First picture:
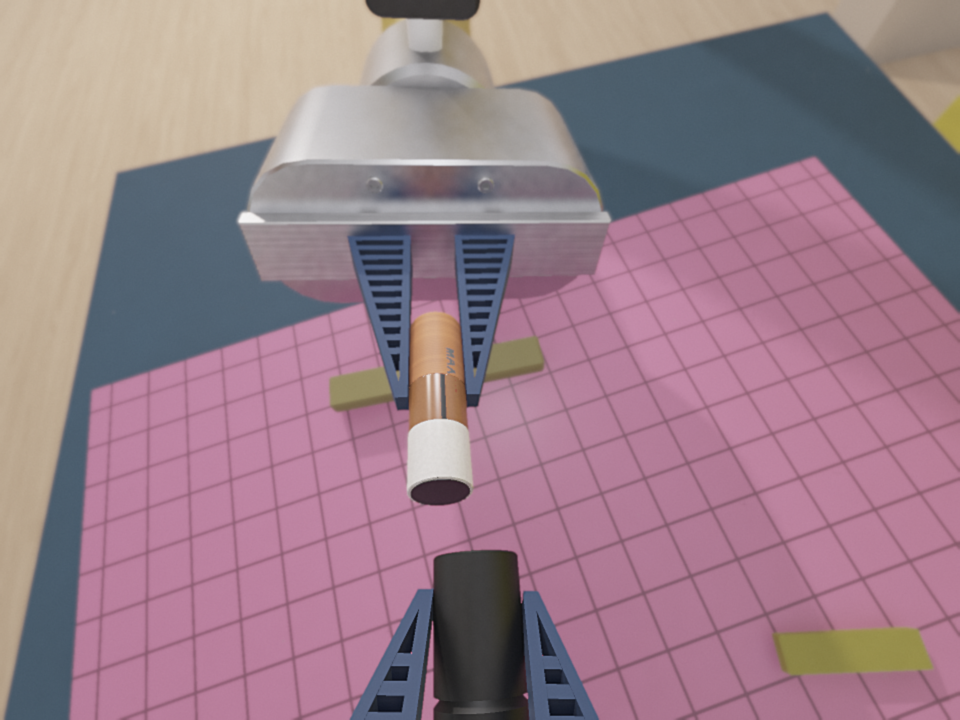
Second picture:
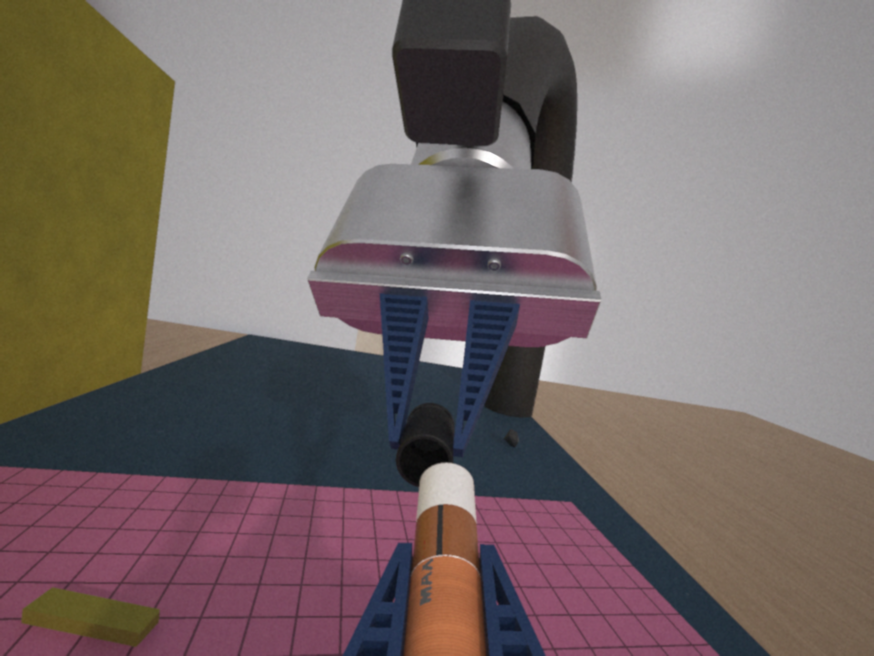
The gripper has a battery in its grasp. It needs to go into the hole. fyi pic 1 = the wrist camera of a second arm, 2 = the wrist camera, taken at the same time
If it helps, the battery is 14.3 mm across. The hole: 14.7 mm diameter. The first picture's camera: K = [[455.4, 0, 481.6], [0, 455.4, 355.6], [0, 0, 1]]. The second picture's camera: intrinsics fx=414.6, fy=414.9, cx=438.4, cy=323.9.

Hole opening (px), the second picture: (424, 462)
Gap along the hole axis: 12 mm
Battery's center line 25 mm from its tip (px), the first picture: (437, 399)
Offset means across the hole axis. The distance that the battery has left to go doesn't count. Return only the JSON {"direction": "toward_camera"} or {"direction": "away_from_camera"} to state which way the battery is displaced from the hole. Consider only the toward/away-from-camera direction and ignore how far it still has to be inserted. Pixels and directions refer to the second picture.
{"direction": "toward_camera"}
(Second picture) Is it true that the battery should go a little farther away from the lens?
Yes
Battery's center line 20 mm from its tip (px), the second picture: (446, 548)
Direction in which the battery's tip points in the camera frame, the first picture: [0.09, 0.75, -0.66]
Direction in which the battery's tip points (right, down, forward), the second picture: [0.02, -0.36, 0.93]
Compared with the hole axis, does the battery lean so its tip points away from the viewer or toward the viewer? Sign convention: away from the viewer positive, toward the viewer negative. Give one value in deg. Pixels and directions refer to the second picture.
-11
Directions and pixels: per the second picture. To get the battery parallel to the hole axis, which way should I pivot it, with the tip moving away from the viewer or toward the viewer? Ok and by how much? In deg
11 degrees away
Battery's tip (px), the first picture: (440, 493)
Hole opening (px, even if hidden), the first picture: (475, 555)
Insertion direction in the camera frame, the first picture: [0.05, 0.87, -0.50]
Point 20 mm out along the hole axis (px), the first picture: (471, 459)
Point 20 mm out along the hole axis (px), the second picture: (417, 501)
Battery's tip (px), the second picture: (446, 483)
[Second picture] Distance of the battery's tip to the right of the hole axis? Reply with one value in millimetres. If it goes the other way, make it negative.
7
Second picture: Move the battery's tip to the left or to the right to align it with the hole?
Left
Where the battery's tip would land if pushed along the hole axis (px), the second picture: (447, 460)
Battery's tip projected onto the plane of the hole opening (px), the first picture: (440, 556)
